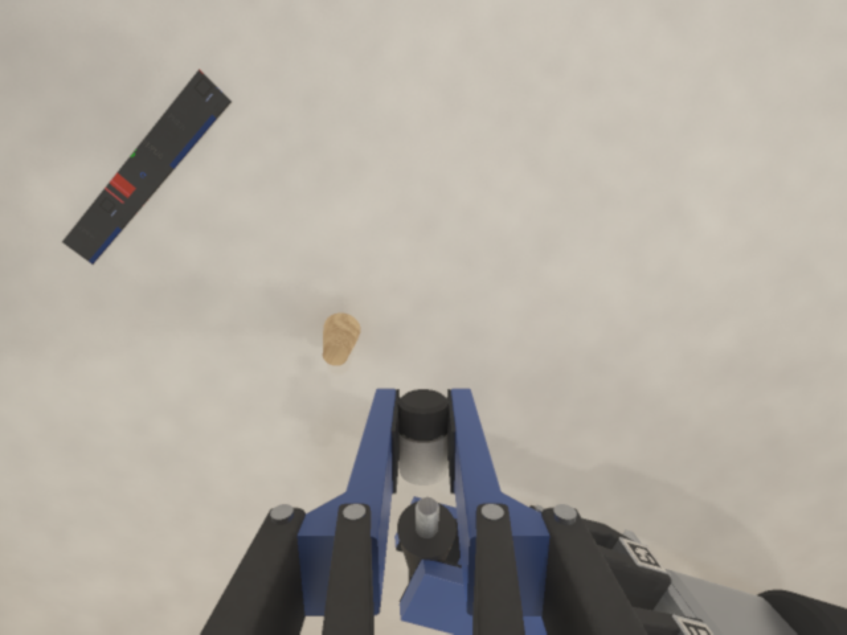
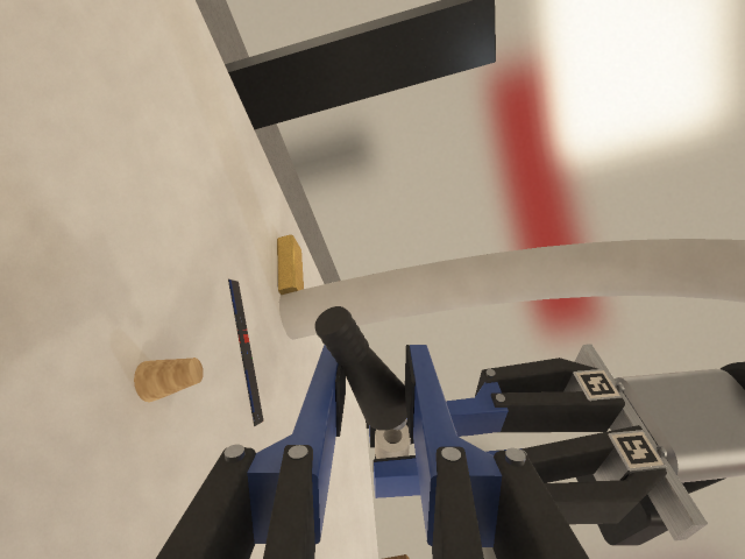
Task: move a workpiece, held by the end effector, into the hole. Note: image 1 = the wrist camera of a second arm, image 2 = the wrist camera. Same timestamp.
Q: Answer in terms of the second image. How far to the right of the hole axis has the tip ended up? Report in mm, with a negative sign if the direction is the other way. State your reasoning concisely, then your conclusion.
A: Tip at (398, 422), hole at (392, 435)
Gap along the axis ≈ 12.6 mm
Pushed straight in, it lands at (397, 437)
Its miss has a component of 5.0 px right
Scale that way ≈ 2.24 px/mm
Offset = 5.0 / 2.24 = 2.2 mm
Answer: 2.2
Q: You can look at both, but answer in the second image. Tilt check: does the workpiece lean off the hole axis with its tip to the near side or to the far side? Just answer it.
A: Far side
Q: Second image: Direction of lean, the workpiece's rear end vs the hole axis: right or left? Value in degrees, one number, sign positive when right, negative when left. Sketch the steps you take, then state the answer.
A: Tip at (398, 422)
50 mm back along its center line: (353, 353)
If it were straight, that would be at (405, 346)
The difference has a component of 51.2 px left
At about 2.85 px/mm, that's 51.2 / 2.85 = 18.0 mm
Its rear end leans asin(18.0 / 50) = 21° that way, so its tip points right
Answer: -21
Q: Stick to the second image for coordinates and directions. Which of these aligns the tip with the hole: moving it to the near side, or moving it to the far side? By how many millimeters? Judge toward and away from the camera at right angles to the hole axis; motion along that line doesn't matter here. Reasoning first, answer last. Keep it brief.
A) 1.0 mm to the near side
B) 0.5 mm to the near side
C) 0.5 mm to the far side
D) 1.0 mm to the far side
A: The second image: tip at (398, 422), hole at (392, 435)
The first image: tip at (427, 505), hole at (423, 470)
Let g be the gap along the axis, d the offset away from the second image's camera, and s the offset to the right in the second image
s ≈ 2.2 mm
In the second image it looks 5.2 mm out along the axis: 0.48 g + 0.88 d - 0.01 s = 5.2
In the first image it looks 11.5 mm out along the axis: 0.82 g + 0.12 d + 0.56 s = 11.5
Solving: g = 12.7 mm, d = -1.0 mm
Answer: D
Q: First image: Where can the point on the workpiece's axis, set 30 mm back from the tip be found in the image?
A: (425, 548)
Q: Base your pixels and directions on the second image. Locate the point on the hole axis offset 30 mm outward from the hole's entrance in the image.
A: (395, 396)
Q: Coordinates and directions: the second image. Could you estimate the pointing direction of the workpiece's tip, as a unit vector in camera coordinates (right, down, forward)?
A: [0.36, 0.70, 0.62]
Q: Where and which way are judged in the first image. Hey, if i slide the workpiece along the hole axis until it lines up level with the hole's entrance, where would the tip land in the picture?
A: (427, 474)
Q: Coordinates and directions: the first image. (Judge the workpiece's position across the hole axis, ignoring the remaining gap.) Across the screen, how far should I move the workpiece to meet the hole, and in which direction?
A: 1.4 mm to the left
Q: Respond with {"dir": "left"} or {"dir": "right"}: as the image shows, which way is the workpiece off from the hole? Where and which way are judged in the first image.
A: {"dir": "right"}
